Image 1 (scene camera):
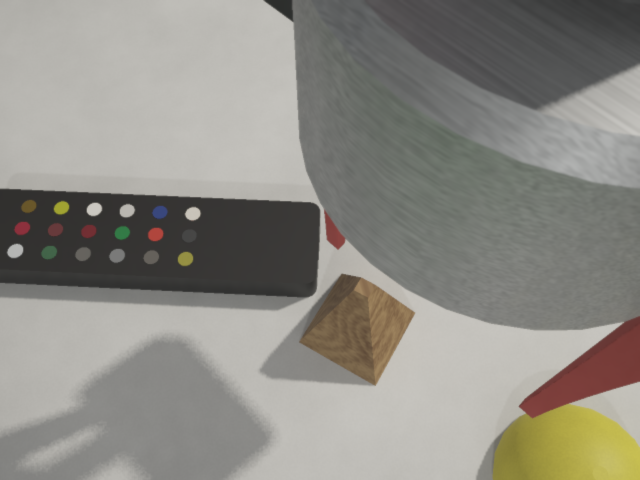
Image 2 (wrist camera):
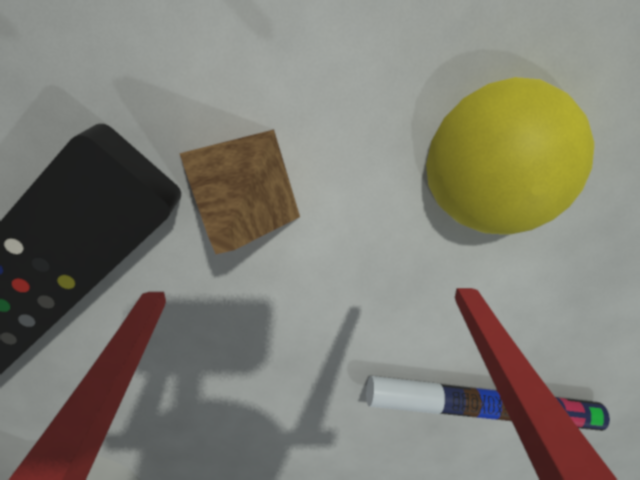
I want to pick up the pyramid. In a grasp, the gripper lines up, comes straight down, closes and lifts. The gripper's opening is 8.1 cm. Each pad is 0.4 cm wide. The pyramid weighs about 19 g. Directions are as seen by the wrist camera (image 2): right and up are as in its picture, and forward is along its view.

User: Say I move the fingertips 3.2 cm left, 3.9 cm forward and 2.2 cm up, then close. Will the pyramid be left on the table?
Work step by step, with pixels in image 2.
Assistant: Open fingertips: (117, 224) and (336, 222)
Their height above the table: 2.8 cm
Way in: clear.
The fingers overlap it by 2.1 cm from their tips.
Width at the pads: 2.1 cm
Once gripped, the pads press on it about 25° from head-on.
Weight: about 19 g
Center of mass: (237, 200), 0.3 cm horizontally from the middle of where it's gripped
The pads can hold that.
Answer: No.
